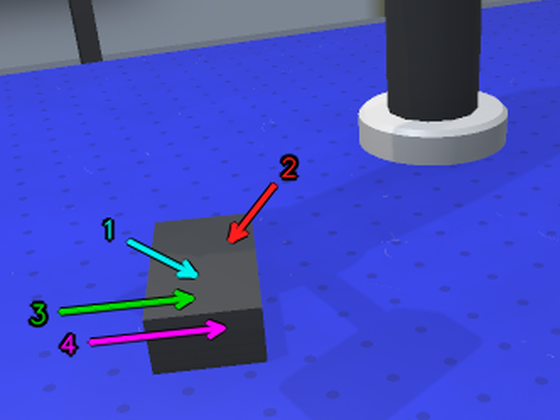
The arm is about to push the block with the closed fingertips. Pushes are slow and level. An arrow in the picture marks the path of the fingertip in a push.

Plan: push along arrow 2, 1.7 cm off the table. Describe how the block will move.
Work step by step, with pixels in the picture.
The push goes from [273, 185] to [231, 239].
In the picture, it goes mostly down.
The center of mass is at [206, 286]. Projected to the push's height, it's at [205, 275].
The push's line passes through the center of mass.
Pushing down, through the center of mass, slides it with almost no turn.
Answer: It slides along with almost no turn.
